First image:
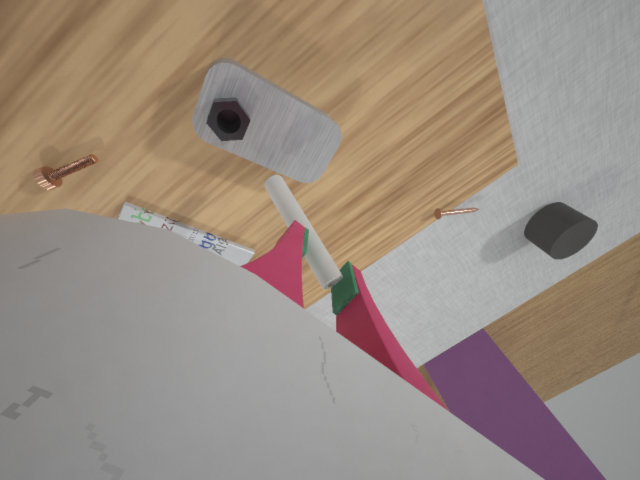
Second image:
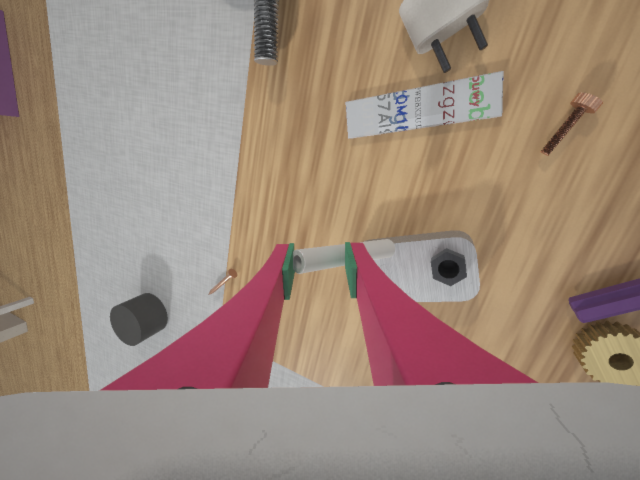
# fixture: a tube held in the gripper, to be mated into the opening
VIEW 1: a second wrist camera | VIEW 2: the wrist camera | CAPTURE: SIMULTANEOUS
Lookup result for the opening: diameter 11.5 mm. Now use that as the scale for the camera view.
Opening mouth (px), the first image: [228, 121]
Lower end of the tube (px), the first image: [273, 182]
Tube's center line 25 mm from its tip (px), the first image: [293, 216]
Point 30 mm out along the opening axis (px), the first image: [228, 141]
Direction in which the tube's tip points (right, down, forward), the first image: [-0.48, -0.78, 0.40]
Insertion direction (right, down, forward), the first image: [-0.24, -0.59, 0.77]
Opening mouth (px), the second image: [448, 269]
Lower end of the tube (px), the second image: [387, 248]
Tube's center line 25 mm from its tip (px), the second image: [358, 252]
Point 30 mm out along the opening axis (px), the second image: [449, 289]
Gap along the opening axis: 7.6 mm
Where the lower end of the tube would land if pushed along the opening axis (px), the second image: [389, 245]
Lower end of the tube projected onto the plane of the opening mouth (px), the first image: [271, 176]

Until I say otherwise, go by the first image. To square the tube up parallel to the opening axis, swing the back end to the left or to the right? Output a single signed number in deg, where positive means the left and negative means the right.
+15.4

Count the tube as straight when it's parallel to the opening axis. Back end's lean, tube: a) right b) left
a

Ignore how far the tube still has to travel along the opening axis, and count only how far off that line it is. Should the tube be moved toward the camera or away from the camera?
toward the camera

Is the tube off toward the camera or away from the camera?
away from the camera

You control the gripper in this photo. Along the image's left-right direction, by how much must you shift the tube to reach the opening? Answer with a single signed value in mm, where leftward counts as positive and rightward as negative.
+17.2 mm

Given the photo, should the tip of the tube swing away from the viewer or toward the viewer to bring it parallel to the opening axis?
Away
